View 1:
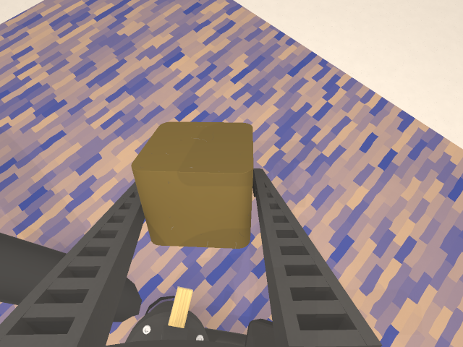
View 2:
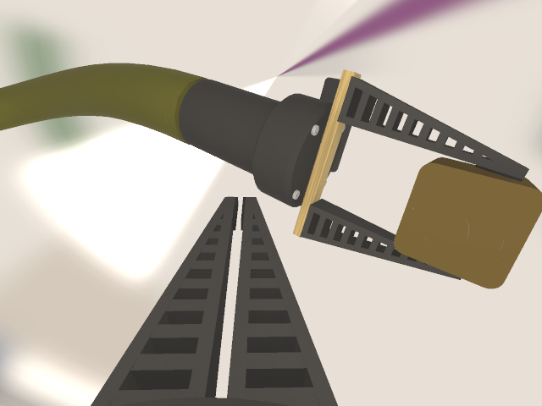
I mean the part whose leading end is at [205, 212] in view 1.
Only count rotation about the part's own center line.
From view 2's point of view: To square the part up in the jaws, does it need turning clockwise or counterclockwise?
clockwise

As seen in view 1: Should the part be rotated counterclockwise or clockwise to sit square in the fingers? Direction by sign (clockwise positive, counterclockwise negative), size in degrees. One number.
-5

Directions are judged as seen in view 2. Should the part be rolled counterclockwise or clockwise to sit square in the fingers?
clockwise
